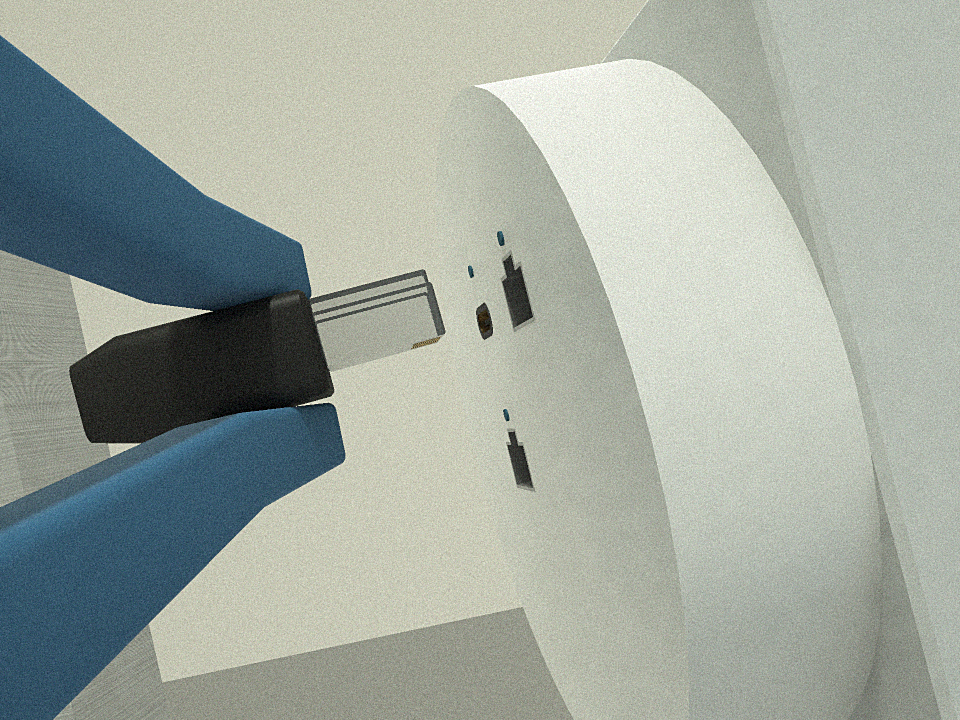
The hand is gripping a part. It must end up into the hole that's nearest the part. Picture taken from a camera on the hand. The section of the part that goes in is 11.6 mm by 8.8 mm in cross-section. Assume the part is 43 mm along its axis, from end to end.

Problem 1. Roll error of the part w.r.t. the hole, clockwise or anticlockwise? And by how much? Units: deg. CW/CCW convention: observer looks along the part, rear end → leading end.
0°
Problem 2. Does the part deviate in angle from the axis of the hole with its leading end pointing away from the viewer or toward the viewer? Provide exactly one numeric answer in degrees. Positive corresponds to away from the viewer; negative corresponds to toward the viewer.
-3
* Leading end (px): (435, 313)
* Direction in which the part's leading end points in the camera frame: [0.95, -0.27, 0.14]
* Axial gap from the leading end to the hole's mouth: 12 mm
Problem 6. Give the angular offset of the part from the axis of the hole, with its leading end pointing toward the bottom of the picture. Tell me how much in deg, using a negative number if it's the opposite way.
-2
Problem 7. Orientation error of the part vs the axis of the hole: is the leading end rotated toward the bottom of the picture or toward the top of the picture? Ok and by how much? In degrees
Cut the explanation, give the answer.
Up, 2°
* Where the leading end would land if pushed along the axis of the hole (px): (524, 293)
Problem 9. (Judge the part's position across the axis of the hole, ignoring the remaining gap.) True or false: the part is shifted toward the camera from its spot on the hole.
True
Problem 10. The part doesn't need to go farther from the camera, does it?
Yes, it does.
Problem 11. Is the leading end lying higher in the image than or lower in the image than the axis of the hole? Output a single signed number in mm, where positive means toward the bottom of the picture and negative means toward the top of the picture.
0
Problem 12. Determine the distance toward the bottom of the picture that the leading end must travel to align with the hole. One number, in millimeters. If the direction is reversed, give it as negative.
0
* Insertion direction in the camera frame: [0.95, -0.23, 0.20]
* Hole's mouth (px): (517, 298)
